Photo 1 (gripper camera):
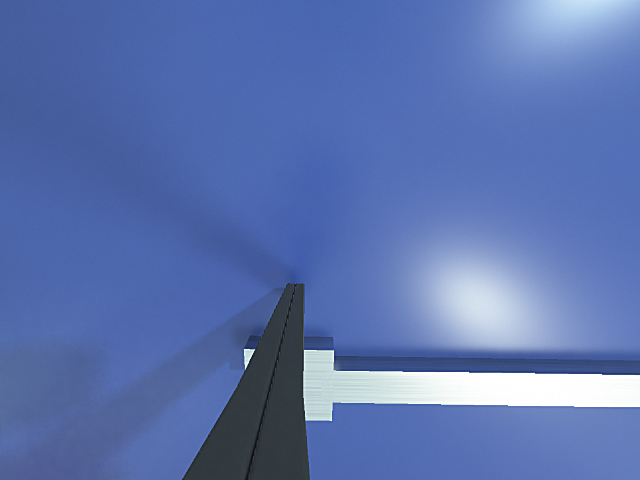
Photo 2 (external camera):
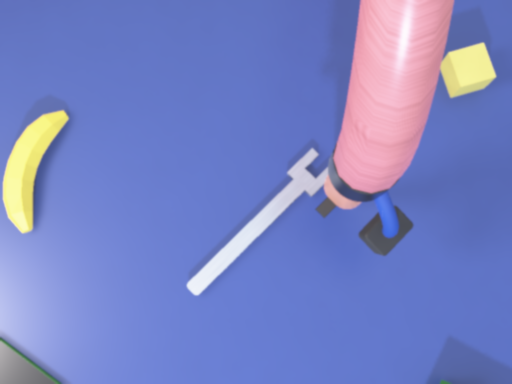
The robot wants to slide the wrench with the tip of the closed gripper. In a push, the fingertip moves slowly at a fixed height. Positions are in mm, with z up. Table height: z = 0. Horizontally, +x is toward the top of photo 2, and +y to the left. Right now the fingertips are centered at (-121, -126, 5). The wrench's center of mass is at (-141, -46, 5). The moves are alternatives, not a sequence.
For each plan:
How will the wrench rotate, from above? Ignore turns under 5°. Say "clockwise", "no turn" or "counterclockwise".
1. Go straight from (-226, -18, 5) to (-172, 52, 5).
clockwise
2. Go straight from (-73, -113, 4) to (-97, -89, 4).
no turn
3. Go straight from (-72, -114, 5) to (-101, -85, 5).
no turn
